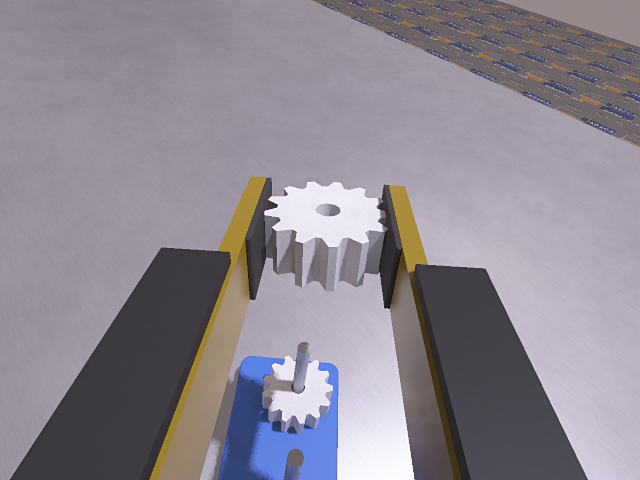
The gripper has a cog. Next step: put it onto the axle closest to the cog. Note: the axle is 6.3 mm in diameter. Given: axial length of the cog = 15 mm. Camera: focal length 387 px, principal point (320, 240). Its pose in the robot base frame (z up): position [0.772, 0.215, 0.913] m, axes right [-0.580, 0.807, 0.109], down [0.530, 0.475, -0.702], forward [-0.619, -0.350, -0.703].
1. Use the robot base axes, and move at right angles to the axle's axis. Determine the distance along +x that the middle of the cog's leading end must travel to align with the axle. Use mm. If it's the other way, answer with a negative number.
-4
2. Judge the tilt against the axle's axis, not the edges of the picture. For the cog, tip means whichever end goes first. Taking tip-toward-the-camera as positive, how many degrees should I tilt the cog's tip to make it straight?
-10 degrees
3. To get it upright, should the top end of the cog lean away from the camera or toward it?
toward
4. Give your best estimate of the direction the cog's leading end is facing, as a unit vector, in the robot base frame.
[0.11, 0.15, -0.98]
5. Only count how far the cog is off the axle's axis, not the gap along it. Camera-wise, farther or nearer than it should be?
Nearer
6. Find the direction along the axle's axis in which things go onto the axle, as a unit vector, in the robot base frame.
[0.00, 0.00, -1.00]
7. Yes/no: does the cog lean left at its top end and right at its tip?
yes
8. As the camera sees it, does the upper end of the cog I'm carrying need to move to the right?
Yes
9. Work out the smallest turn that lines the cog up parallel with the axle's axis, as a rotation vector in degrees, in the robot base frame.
[-9, 6, 0]
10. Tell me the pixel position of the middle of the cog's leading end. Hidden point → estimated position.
(325, 251)
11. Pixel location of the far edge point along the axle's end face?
(305, 341)
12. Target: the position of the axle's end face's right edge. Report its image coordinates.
(311, 349)
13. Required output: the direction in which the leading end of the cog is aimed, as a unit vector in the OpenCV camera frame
[-0.05, 0.82, 0.57]
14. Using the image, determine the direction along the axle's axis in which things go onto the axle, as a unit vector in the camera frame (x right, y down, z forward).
[-0.11, 0.70, 0.70]
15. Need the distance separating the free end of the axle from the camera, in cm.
18.6 cm
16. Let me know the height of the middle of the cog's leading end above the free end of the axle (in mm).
72
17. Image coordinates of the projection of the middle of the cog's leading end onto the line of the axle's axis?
(321, 238)
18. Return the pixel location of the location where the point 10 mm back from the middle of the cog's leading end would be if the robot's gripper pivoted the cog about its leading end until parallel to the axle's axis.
(329, 228)
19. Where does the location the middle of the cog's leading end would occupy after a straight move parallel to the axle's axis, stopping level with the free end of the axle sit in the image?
(306, 359)
